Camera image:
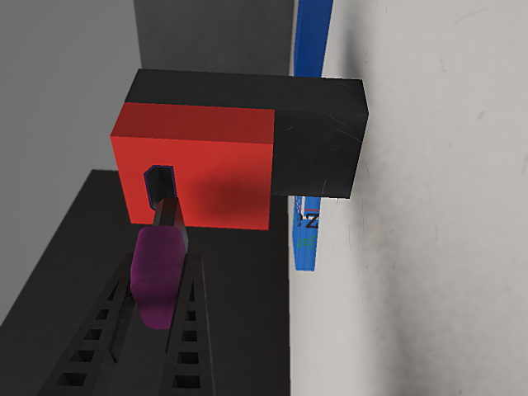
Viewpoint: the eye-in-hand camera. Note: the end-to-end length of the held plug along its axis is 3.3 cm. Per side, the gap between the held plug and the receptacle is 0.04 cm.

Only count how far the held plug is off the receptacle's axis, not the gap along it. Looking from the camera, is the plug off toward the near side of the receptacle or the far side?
Far side
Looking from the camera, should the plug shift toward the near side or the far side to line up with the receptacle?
Near side
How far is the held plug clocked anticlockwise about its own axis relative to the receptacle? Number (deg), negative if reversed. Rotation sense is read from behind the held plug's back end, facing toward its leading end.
4
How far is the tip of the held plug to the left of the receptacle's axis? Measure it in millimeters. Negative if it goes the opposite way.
-6
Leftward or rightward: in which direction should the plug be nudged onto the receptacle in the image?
Leftward
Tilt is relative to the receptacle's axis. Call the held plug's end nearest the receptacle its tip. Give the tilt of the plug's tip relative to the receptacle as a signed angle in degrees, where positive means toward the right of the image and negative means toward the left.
-3°
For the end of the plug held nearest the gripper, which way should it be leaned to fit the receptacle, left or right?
left
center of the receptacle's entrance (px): [161, 191]
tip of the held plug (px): [172, 219]
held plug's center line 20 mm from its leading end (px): [164, 269]
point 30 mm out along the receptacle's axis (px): [142, 264]
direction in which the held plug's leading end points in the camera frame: [-0.01, -0.71, 0.70]
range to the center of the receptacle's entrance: 16.4 cm
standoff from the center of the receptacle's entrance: 8 mm
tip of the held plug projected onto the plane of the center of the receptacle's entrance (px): [176, 202]
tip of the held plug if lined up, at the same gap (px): [157, 209]
